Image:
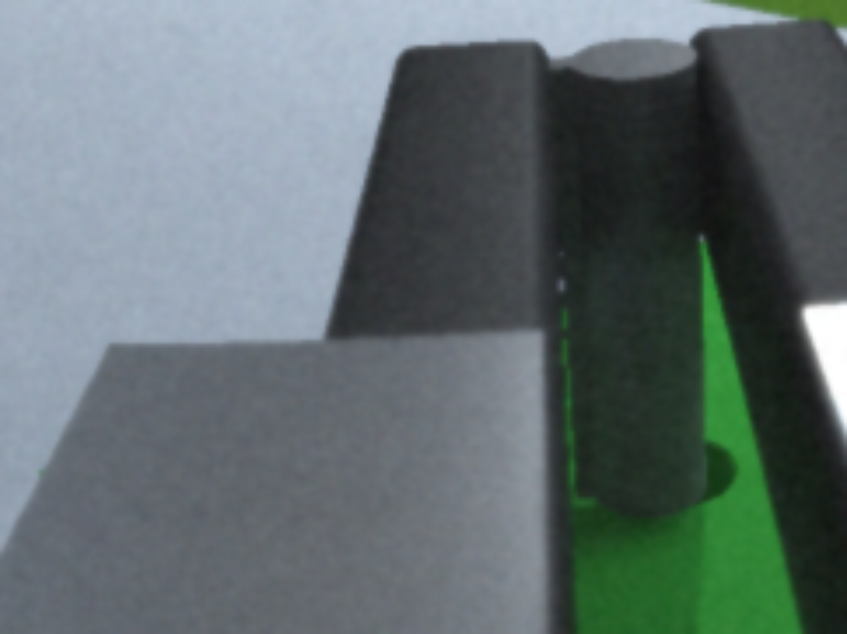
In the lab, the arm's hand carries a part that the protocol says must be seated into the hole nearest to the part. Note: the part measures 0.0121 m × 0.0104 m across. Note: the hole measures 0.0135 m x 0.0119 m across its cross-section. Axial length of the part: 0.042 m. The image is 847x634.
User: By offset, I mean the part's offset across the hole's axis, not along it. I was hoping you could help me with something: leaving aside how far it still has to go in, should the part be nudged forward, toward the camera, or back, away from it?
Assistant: back
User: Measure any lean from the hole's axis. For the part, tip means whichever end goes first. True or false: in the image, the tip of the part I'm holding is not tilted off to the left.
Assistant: True
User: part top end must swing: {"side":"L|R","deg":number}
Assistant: {"side":"R","deg":2}
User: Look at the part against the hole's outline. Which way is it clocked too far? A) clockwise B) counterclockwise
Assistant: A
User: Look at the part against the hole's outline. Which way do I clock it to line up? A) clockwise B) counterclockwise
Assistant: B
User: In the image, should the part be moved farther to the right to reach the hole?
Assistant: Yes
